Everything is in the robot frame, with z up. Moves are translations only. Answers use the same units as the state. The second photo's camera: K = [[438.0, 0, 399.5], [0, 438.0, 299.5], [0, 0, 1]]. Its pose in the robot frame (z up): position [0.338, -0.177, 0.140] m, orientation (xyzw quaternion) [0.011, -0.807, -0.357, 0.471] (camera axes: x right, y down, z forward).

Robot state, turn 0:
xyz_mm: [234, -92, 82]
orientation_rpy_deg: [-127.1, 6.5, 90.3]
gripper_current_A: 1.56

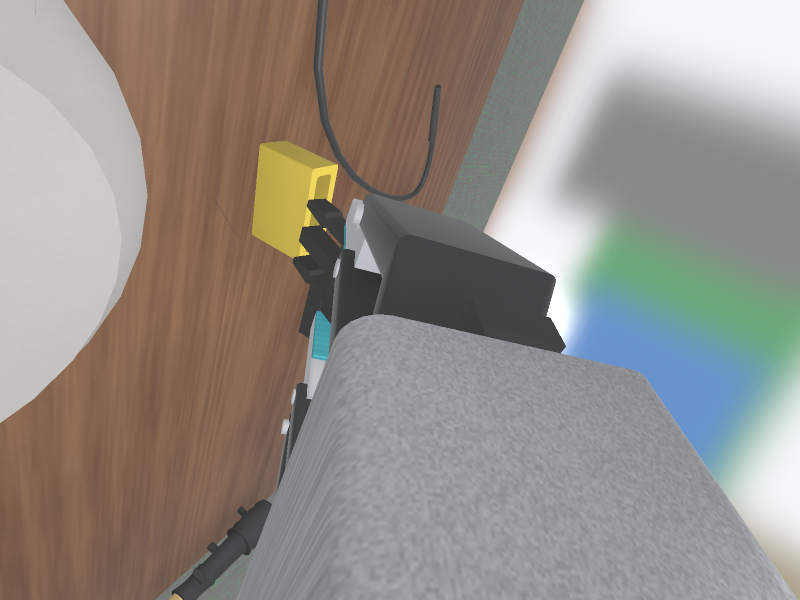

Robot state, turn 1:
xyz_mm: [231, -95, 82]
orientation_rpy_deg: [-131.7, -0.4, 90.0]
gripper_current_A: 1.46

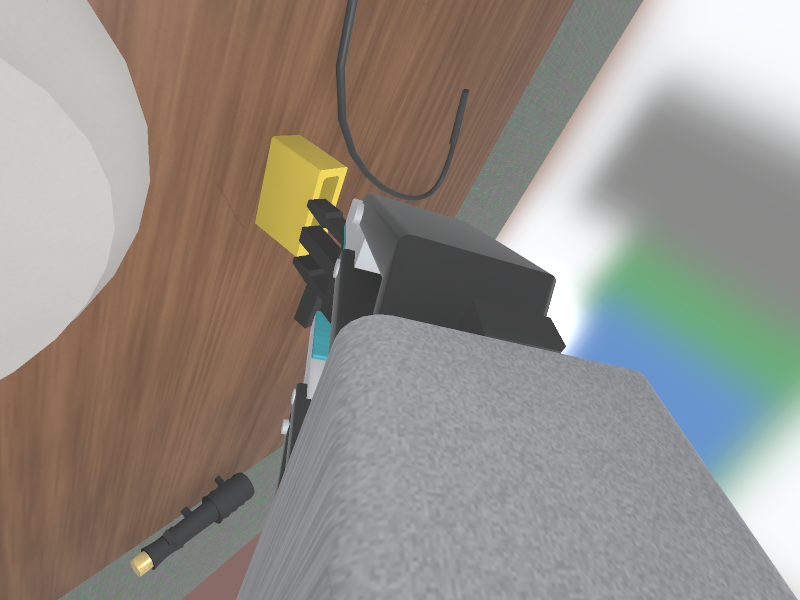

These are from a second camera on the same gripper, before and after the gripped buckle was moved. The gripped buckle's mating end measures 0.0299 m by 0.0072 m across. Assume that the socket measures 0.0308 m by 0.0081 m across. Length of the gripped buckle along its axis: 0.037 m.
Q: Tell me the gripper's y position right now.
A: -95 mm

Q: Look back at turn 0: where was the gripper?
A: [234, -92, 82]
